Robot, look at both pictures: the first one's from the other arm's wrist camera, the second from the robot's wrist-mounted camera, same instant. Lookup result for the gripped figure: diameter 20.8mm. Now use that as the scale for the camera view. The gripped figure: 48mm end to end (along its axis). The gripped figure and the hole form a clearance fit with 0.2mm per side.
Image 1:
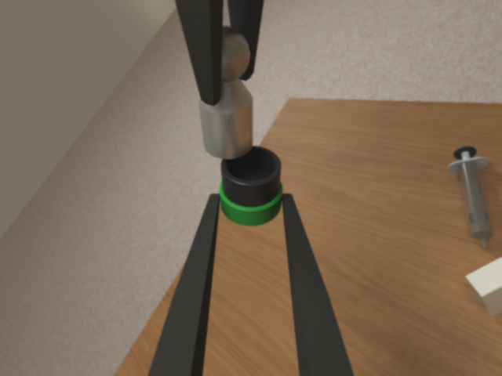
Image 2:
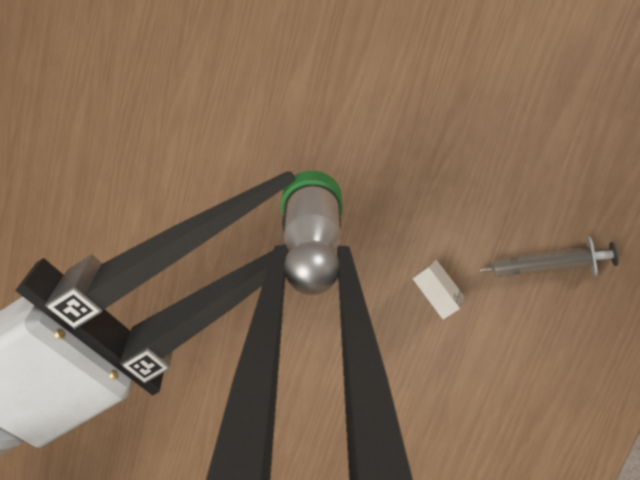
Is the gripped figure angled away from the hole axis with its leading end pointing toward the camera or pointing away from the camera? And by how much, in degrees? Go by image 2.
0 degrees

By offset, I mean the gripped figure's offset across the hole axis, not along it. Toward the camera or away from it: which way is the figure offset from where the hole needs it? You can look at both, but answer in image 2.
Toward

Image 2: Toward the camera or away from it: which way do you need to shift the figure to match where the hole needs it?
Away

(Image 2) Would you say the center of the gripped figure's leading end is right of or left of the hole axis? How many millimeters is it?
Right, 0.5 mm
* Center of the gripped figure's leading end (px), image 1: [228, 144]
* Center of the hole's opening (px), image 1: [250, 163]
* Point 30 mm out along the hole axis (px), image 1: [250, 100]
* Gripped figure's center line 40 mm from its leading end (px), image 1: [222, 51]
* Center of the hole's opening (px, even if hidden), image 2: [311, 225]
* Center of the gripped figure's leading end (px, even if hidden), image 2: [312, 208]
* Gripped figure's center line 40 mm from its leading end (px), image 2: [311, 269]
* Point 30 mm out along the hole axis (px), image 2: [310, 268]
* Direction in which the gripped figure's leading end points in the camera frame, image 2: [-0.01, -0.57, 0.82]
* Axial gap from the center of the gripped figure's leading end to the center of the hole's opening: 5.4 mm
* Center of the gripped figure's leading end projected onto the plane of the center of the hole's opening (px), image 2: [312, 201]
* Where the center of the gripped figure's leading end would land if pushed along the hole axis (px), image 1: [228, 154]
